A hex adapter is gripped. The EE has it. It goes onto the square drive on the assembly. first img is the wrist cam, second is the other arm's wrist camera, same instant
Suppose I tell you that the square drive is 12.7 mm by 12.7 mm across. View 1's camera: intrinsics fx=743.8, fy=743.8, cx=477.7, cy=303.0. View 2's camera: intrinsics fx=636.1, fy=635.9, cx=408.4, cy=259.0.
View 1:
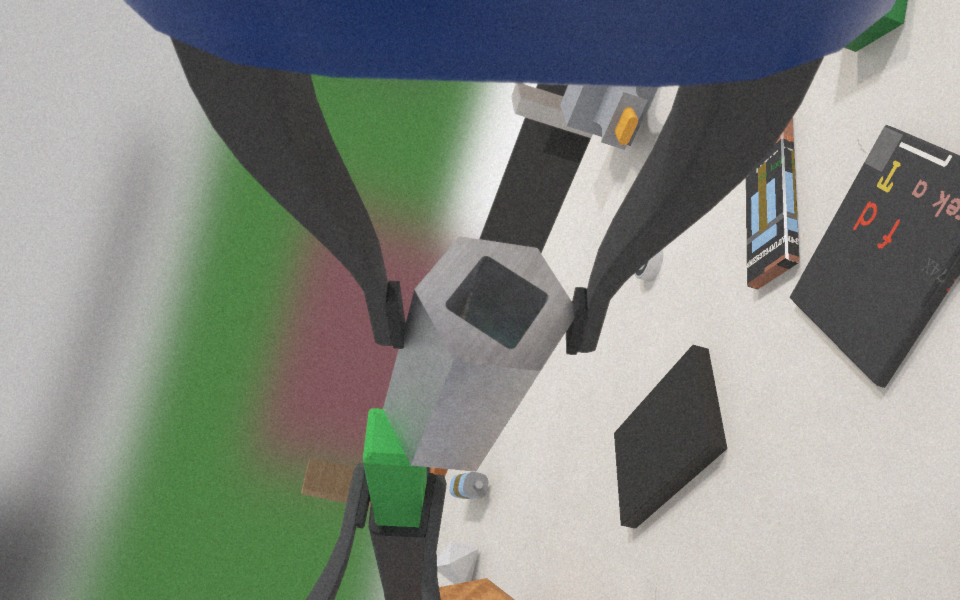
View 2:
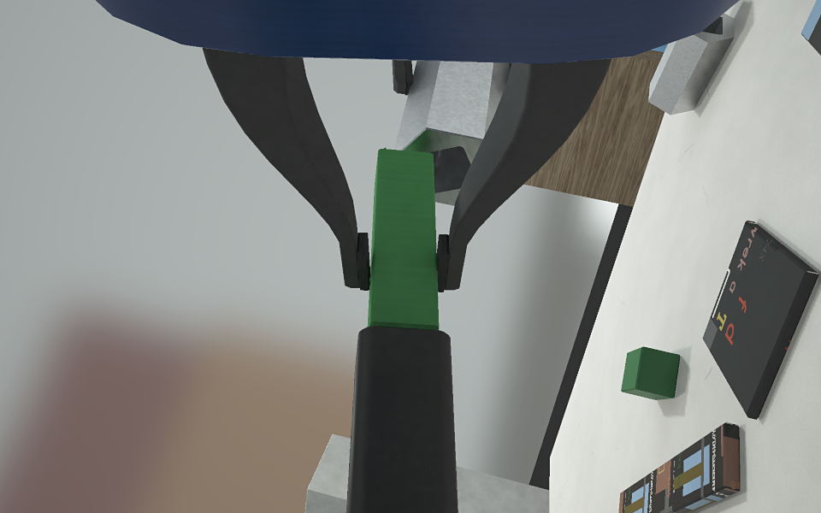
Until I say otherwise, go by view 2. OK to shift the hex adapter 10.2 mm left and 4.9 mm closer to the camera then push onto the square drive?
Not yet. Tilt the hex adapter's back end 9 deg left, pivoting on its leading end. Twist it 29 deg counterclockwise, as seen from its back end. Then make that move, and slide it straight on.
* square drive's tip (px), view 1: (394, 433)
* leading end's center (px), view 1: (446, 416)
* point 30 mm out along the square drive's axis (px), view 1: (388, 368)
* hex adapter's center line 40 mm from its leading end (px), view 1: (487, 323)
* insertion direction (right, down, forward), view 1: [-0.06, 0.54, 0.84]
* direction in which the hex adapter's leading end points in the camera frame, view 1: [-0.21, 0.52, 0.83]
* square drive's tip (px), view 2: (403, 165)
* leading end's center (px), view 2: (445, 170)
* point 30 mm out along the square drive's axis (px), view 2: (404, 86)
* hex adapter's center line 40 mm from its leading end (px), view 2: (462, 74)
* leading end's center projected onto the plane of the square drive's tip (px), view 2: (446, 179)
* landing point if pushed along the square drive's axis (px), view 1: (445, 421)
